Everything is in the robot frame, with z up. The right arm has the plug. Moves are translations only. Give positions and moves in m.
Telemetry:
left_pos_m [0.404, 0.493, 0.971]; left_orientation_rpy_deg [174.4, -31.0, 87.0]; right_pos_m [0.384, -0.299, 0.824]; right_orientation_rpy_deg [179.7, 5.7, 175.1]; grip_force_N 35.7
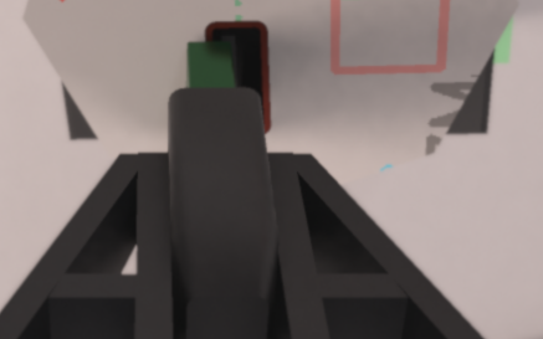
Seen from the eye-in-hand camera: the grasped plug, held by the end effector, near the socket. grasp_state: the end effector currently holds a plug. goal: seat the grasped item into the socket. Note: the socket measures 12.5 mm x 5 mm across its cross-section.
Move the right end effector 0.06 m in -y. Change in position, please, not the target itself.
[0.000, -0.060, 0.000]
